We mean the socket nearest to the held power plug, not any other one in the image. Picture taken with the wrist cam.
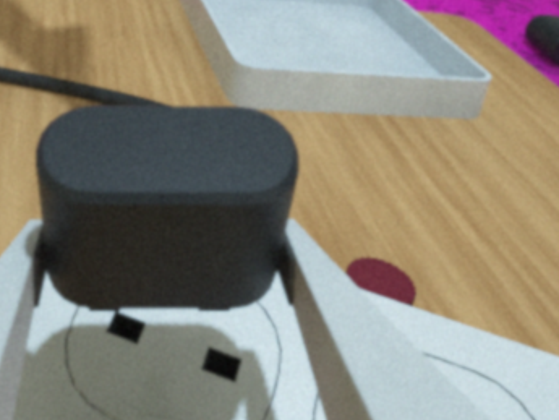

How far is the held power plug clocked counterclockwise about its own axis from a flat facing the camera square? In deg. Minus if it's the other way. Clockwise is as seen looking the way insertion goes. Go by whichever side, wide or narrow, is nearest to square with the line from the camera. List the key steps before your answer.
Across its tip, its midline runs from (89, 303) to (228, 303)
Square to the camera, that would run from (89, 298) to (228, 308)
So it's rolled about 4° counterclockwise
Answer: +4

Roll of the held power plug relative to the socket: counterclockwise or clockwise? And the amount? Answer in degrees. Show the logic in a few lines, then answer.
Across its tip, its midline runs from (89, 303) to (228, 303)
Matched to the socket, that would run from (95, 279) to (225, 328)
So it's rolled about 22° counterclockwise
Answer: 22 degrees counterclockwise

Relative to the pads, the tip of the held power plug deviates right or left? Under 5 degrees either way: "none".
none

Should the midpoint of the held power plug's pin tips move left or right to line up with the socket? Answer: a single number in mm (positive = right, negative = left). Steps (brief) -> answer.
Tip at (159, 303), socket at (173, 345)
Gap along the axis ≈ 17.0 mm
Pushed straight in, it lands at (157, 344)
Its miss has a component of 15.7 px left
Scale that way ≈ 4.61 px/mm
Offset = 15.7 / 4.61 = 3.4 mm
Answer: +3.4

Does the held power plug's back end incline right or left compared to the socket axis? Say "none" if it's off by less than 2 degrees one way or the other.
none
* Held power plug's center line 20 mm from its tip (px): (162, 247)
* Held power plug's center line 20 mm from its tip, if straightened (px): (161, 247)
